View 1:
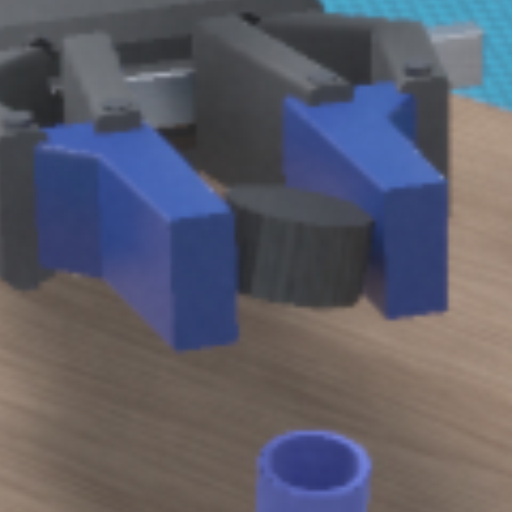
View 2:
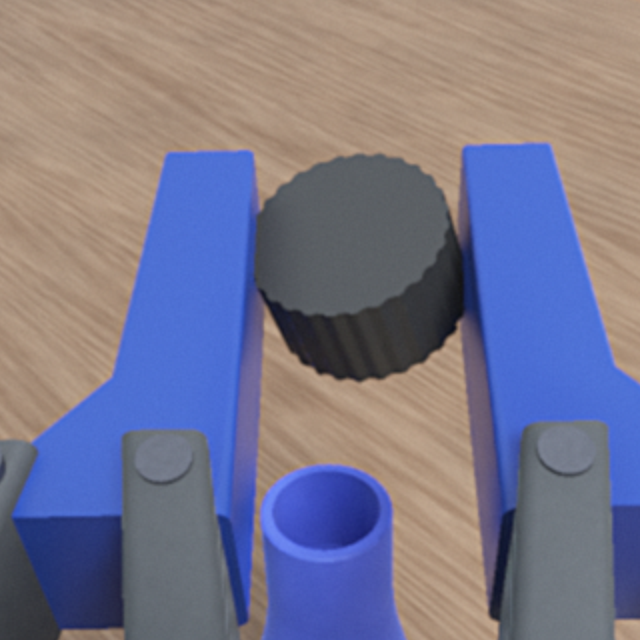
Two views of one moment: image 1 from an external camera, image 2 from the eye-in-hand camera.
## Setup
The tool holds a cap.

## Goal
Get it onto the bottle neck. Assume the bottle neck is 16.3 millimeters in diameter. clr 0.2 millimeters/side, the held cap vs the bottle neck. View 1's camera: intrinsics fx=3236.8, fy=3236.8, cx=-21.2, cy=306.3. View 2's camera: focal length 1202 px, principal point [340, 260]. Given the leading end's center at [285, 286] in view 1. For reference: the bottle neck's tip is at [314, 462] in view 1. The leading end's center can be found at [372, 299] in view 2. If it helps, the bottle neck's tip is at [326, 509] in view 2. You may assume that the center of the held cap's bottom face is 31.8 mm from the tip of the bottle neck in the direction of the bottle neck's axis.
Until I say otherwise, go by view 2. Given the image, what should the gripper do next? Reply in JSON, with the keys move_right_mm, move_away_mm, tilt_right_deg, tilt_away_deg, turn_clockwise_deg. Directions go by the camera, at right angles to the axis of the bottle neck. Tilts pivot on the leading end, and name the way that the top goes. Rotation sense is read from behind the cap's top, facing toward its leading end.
{"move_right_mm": -6.1, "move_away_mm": 0.3, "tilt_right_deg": 13, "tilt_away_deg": 16, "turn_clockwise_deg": 0}
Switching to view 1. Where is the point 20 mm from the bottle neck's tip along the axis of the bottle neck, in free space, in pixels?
[322, 350]
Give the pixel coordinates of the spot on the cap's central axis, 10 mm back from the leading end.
[298, 217]
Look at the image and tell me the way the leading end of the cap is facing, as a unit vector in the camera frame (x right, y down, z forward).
[-0.15, 0.95, 0.27]
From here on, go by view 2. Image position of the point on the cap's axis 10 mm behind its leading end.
[349, 241]
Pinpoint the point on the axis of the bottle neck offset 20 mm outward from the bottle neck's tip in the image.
[320, 383]
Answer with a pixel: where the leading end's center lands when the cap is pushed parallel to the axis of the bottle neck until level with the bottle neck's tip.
[375, 509]
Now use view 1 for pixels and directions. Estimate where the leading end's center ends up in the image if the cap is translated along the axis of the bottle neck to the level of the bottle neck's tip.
[274, 467]
